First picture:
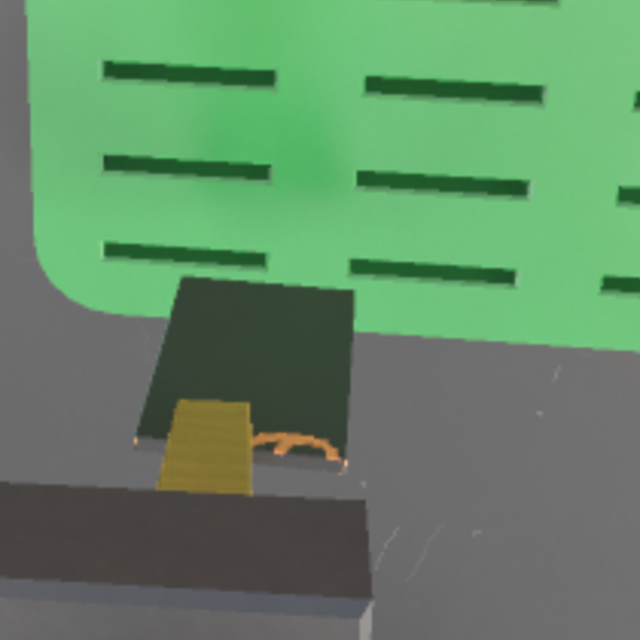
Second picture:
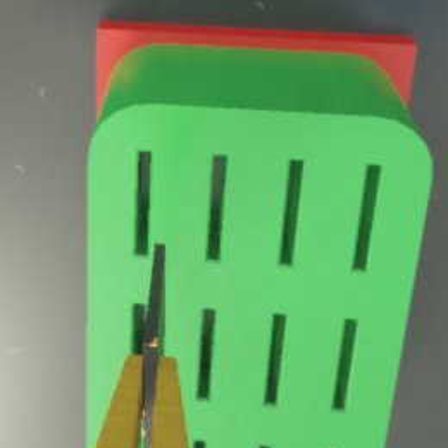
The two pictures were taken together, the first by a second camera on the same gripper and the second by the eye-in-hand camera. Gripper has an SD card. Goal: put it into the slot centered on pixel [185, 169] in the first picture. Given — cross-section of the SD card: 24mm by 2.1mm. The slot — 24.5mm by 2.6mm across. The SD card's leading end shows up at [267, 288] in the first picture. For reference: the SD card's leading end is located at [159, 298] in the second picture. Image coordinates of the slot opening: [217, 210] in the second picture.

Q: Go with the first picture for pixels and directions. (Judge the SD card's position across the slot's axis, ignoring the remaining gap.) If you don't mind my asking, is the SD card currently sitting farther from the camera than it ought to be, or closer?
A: farther
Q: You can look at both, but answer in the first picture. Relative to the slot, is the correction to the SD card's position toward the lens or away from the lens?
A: Toward the lens
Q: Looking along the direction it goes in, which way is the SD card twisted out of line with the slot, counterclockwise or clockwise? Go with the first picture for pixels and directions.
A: It's twisted 2° counterclockwise out of line.
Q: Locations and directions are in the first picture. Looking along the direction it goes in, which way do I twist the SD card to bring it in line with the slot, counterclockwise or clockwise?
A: Twist it 2° clockwise.
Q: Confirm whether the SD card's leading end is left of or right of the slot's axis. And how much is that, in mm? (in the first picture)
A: 13.3 mm right
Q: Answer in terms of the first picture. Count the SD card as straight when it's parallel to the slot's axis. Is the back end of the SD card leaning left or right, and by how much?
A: Left, 4°
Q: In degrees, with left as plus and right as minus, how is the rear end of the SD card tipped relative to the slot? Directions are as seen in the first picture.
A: +4°
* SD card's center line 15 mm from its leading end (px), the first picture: [255, 358]
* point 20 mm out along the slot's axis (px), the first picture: [171, 247]
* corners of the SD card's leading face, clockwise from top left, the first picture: [181, 274], [355, 289], [355, 302], [182, 287]
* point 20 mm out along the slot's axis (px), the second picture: [217, 268]
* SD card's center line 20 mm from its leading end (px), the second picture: [154, 362]
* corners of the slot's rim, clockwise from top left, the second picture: [214, 156], [227, 156], [219, 261], [207, 260]
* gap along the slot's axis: 12.9 mm
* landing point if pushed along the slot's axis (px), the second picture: [163, 259]
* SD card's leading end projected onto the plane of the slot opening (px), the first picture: [270, 236]
